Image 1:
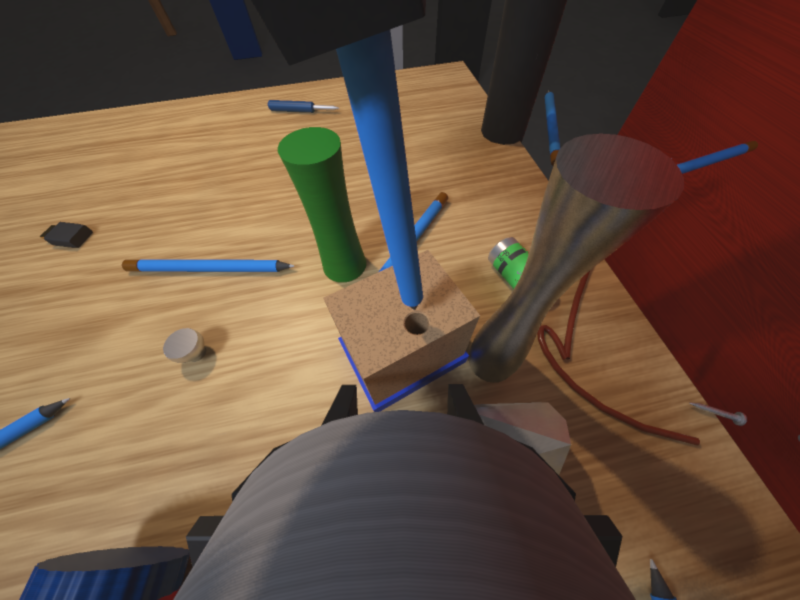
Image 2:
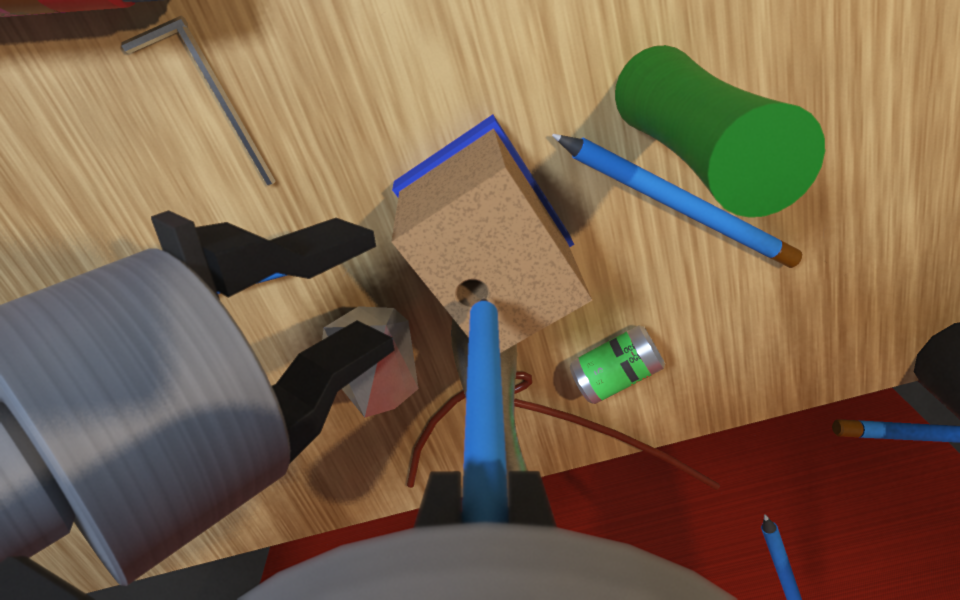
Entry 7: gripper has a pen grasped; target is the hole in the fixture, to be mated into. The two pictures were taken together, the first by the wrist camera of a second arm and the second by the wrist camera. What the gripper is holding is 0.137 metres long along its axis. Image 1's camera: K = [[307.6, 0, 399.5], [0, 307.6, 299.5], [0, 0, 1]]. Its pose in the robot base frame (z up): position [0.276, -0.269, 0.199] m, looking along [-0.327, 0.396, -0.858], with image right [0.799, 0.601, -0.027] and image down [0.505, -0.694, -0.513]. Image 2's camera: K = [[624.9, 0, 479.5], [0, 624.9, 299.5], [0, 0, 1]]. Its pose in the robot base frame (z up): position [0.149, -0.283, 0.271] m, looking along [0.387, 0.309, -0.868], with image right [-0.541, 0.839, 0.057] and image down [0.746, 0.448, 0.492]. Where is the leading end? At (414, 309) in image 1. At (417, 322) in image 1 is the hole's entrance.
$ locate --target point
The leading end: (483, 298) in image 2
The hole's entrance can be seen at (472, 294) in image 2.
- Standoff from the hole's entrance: 6 mm
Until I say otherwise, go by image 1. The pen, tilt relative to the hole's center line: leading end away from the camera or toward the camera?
Away
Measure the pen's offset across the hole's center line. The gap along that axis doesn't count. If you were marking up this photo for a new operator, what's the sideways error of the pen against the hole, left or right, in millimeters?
Left, 1 mm
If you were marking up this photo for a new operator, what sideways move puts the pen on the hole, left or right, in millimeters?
Right, 1 mm
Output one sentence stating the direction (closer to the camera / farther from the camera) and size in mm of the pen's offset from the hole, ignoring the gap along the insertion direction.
The pen is 4 mm farther from the camera.
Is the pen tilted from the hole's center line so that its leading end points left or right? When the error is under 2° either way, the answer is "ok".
Right
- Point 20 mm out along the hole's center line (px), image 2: (475, 322)
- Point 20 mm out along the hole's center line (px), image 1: (417, 301)
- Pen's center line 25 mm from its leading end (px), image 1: (409, 282)
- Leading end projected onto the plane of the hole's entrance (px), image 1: (414, 315)
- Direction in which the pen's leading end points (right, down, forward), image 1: [0.13, 0.46, 0.88]
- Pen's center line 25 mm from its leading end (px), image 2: (483, 329)
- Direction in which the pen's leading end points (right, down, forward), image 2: [0.00, -0.41, 0.91]
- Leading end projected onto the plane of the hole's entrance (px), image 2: (482, 290)
